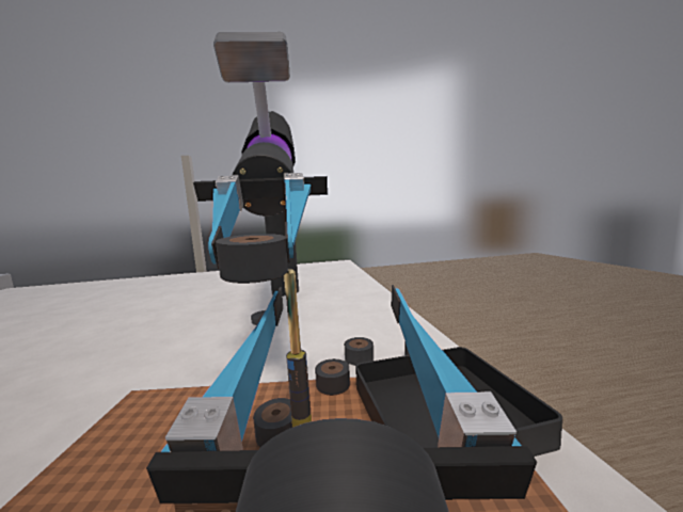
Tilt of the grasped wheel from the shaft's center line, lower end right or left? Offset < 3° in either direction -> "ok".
ok
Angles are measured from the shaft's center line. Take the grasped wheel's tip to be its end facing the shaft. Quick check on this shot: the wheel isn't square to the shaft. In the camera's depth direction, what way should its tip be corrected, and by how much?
Toward the camera, 4°
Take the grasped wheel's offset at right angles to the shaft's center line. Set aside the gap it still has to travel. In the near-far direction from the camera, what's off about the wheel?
It's too near the camera.
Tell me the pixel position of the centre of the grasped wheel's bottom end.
(254, 273)
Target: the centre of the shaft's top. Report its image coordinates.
(289, 270)
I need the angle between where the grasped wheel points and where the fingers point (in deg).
71°
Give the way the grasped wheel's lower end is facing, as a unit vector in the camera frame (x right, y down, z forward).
[0.02, 0.98, 0.21]
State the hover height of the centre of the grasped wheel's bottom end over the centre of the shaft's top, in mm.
2.0 mm
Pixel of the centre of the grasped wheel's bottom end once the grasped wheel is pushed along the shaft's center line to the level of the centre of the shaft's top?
(255, 276)
